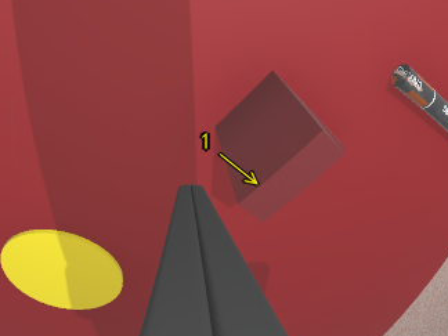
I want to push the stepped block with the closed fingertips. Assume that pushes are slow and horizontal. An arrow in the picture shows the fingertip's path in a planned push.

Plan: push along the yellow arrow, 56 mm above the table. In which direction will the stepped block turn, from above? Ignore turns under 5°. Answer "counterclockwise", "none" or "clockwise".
counterclockwise
